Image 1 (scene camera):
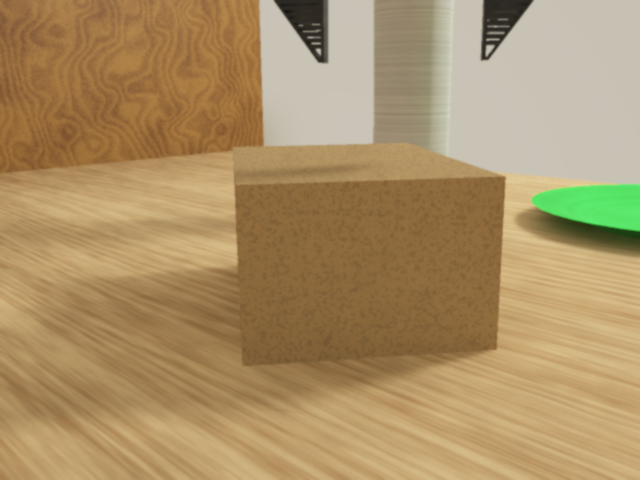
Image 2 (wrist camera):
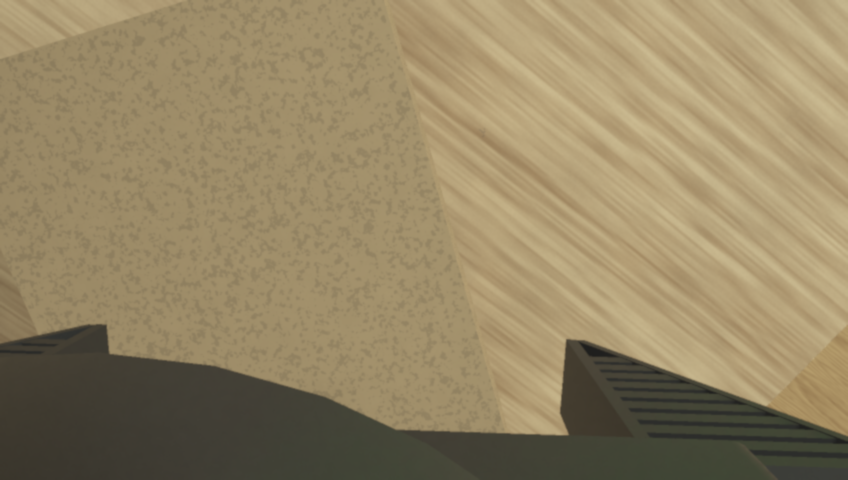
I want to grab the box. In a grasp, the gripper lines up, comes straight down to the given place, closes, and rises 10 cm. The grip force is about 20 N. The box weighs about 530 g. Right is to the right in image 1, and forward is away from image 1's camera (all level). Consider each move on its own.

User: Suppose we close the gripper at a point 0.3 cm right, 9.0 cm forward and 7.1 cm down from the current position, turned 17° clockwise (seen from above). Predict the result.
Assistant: It slips out as the fingers close.

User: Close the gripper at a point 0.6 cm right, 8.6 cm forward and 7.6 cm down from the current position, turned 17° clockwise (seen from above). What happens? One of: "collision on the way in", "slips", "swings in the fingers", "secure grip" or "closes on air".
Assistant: slips

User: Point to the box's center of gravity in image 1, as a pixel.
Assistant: (342, 231)

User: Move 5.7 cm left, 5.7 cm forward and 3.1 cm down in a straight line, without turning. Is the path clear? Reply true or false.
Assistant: true
